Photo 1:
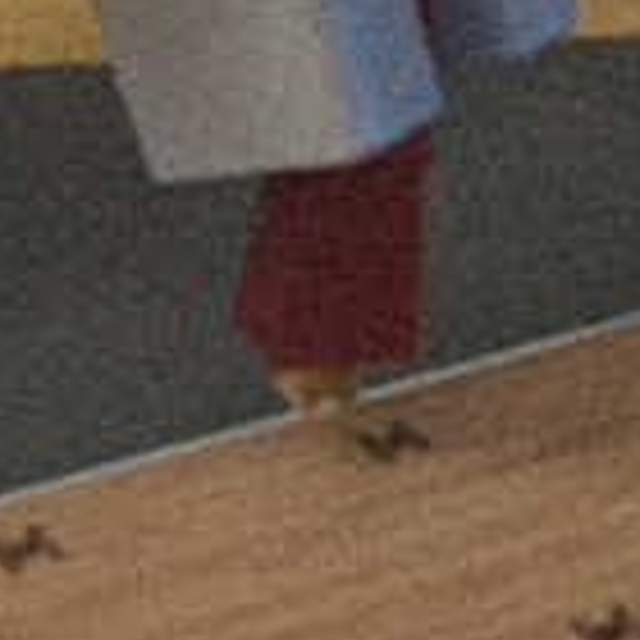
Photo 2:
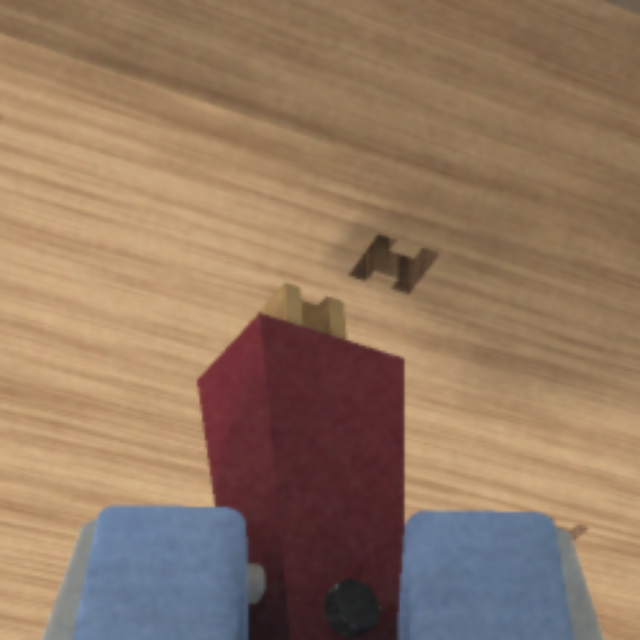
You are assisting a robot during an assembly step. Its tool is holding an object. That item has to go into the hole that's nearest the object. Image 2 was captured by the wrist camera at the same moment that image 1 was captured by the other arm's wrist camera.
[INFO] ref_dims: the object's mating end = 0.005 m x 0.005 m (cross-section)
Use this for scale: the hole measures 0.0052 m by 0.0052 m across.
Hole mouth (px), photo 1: [392, 441]
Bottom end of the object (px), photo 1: [314, 396]
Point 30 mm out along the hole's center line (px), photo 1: [414, 105]
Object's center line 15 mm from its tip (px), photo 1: [338, 224]
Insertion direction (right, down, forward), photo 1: [-0.01, 0.85, 0.52]
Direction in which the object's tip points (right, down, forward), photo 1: [-0.09, 0.87, 0.48]
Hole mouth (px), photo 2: [393, 265]
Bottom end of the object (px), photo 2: [296, 309]
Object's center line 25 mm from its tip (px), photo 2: [318, 624]
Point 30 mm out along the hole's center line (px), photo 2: [394, 620]
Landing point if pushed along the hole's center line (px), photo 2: [298, 237]
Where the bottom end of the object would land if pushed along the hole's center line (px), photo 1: [311, 467]
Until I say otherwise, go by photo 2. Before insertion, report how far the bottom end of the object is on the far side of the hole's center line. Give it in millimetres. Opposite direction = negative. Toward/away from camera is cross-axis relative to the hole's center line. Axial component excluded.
-3
